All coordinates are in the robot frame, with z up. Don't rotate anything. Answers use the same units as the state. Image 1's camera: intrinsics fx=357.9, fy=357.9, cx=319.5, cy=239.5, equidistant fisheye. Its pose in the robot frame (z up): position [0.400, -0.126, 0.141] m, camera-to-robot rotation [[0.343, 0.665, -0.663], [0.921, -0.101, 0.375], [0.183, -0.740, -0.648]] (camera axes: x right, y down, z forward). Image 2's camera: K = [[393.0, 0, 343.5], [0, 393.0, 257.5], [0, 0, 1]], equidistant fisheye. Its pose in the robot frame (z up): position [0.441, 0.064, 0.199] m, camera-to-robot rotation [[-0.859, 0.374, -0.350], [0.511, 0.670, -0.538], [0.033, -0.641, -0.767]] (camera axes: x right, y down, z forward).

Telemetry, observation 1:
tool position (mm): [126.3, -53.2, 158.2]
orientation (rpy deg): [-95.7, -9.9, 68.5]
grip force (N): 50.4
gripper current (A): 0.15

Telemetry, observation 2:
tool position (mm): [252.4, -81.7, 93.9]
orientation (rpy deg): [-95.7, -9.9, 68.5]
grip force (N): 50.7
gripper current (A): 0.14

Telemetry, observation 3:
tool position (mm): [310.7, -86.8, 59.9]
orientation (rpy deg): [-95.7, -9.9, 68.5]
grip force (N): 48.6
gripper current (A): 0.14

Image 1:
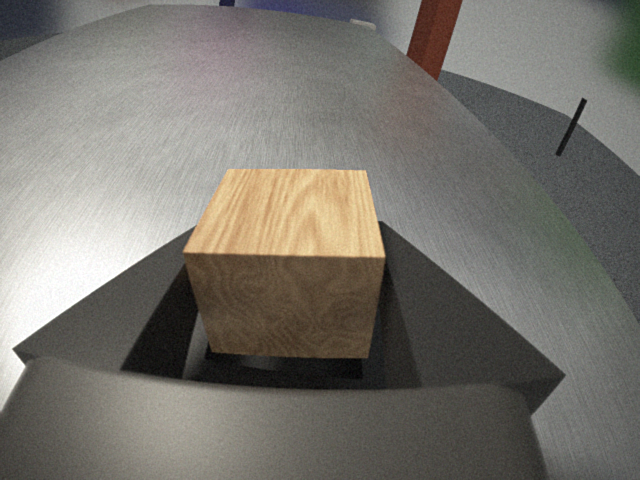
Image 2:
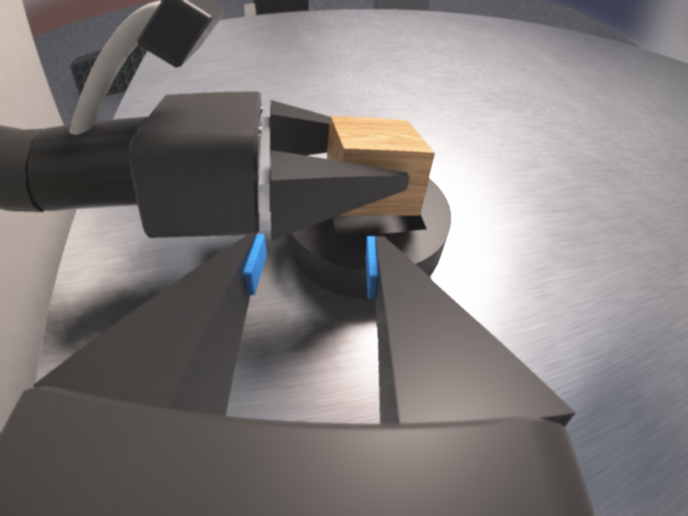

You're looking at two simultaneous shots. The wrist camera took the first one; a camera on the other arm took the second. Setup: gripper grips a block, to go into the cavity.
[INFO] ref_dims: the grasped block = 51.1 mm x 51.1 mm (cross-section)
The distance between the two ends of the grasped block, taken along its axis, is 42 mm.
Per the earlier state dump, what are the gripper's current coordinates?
[310.7, -86.8, 59.9]

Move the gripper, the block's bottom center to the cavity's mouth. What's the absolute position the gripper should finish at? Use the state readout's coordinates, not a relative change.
[307.6, -86.2, 51.4]

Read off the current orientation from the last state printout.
[-95.7, -9.9, 68.5]

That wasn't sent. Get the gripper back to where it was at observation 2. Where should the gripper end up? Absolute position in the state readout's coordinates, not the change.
[252.4, -81.7, 93.9]
